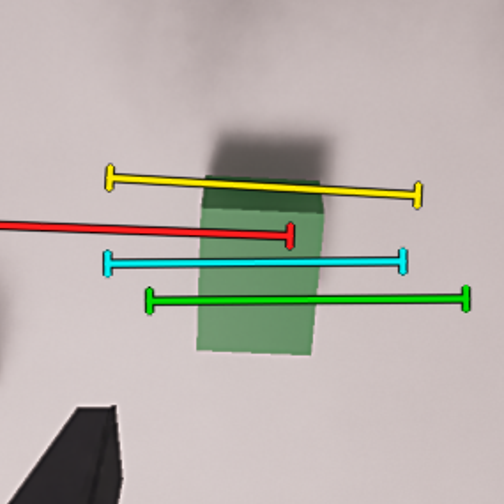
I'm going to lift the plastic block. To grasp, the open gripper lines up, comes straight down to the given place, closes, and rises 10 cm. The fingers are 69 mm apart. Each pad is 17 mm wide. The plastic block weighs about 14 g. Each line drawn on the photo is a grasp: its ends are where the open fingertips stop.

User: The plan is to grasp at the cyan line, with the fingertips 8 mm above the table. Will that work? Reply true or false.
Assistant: true
